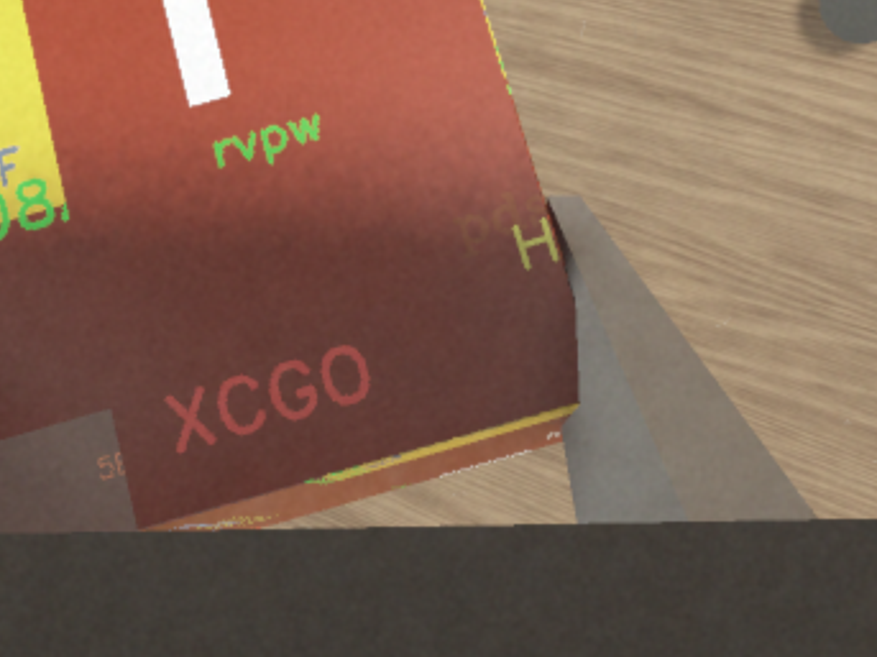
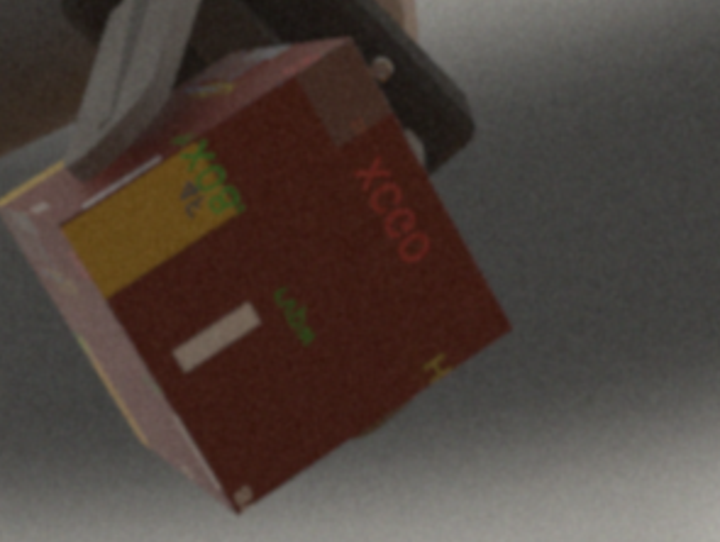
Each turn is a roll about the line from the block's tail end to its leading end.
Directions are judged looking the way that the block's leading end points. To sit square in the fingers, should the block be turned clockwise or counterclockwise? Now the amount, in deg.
15 degrees clockwise
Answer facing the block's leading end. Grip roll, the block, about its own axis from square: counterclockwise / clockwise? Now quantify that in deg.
15 degrees clockwise
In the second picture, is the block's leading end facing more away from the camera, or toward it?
toward
